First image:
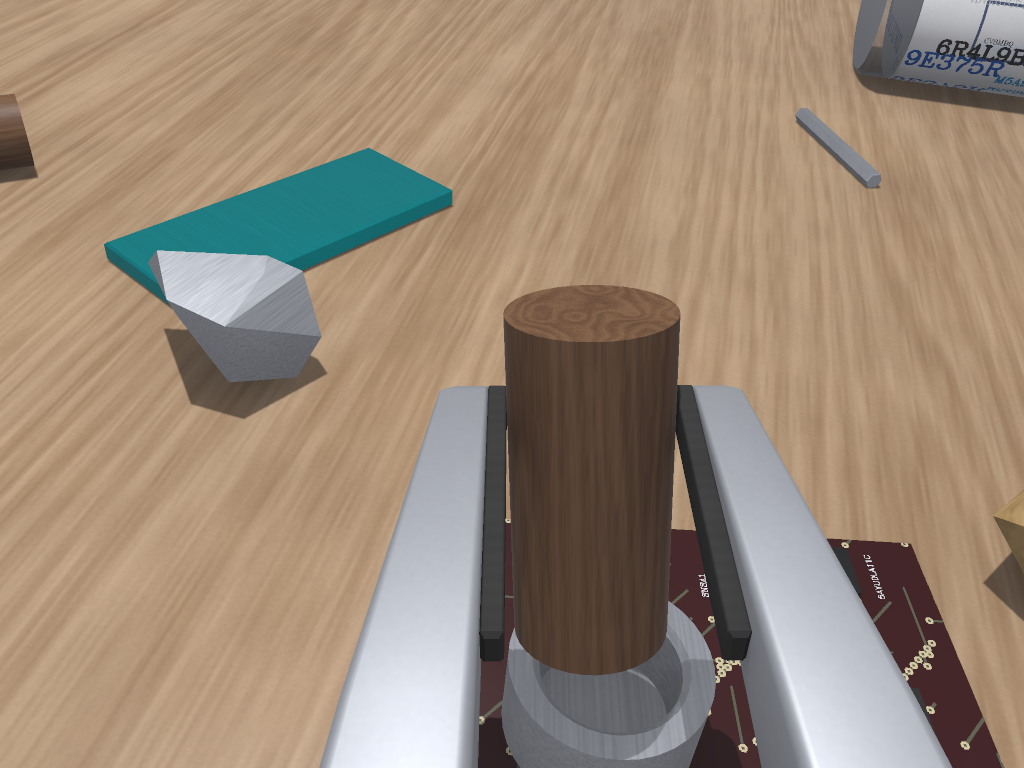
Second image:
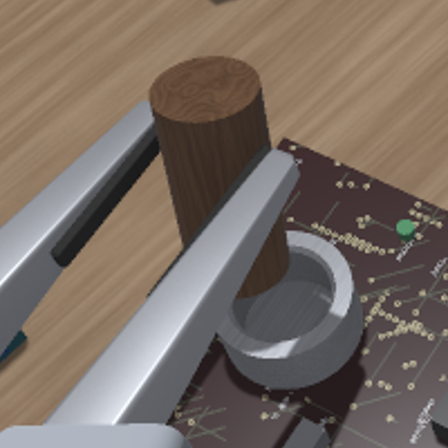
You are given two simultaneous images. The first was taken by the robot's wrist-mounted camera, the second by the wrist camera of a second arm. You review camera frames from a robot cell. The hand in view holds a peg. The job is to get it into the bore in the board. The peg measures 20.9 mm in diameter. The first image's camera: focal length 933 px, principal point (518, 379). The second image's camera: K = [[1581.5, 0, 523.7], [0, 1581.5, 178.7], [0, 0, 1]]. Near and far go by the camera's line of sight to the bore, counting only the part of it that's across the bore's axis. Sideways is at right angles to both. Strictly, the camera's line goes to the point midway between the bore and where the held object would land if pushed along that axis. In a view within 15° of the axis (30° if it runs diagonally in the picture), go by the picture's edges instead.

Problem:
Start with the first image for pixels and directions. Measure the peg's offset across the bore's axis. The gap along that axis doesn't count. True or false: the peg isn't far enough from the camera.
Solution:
True
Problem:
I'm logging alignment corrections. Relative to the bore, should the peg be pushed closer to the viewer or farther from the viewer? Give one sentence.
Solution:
It should be pushed farther from the viewer.
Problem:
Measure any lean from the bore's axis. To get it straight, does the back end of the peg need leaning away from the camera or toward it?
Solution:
Toward the camera
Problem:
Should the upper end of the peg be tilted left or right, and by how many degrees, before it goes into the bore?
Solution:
Right, 9.5 degrees
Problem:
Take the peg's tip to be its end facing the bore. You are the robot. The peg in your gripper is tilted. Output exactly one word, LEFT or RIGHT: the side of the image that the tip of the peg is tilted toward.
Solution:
RIGHT
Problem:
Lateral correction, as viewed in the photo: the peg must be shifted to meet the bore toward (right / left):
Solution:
Right
